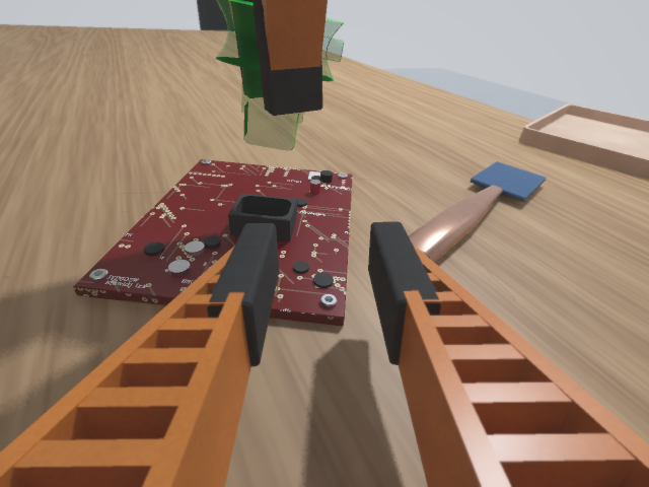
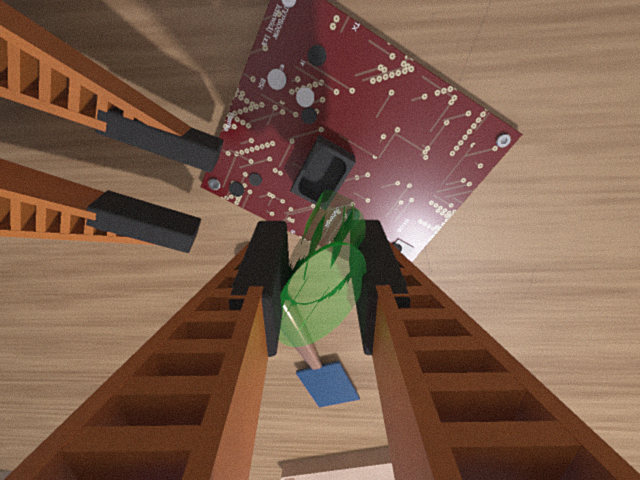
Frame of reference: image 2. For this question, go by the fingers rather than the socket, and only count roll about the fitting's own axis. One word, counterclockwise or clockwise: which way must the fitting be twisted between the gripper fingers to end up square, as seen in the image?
counterclockwise
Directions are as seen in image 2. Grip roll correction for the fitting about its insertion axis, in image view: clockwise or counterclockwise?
counterclockwise
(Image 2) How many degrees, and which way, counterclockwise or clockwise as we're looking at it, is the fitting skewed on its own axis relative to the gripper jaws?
25 degrees clockwise
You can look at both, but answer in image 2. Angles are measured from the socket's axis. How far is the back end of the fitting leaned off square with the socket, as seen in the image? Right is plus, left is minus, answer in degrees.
-2°
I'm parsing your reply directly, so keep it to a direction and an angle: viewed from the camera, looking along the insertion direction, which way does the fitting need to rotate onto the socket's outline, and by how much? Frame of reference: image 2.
clockwise 4°
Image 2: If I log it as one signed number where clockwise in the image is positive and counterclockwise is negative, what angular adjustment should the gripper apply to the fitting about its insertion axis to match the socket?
4°
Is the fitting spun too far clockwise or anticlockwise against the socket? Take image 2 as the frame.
anticlockwise
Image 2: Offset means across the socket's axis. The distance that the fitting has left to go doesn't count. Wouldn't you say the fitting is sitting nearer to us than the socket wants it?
No
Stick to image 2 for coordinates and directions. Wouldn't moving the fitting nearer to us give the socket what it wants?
Yes
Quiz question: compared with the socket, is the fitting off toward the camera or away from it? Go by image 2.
Away from it
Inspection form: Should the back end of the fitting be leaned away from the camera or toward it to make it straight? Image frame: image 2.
The back end should be leaned 6° toward the camera.
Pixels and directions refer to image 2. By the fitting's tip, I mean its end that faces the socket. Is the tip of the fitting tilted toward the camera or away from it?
toward
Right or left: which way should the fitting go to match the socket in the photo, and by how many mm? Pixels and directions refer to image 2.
Left, 4.3 mm
